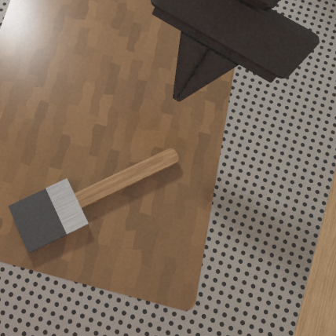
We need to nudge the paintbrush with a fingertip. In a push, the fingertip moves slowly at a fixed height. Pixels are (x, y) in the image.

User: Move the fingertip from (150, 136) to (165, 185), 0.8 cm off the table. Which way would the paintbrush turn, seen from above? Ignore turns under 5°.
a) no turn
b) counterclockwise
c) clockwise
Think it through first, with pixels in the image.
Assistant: In the image, it goes mostly down.
The center of mass is at (79, 200).
The push's line passes right of the center of mass.
Pushing down, right of the center of mass, turns it clockwise.
Answer: c
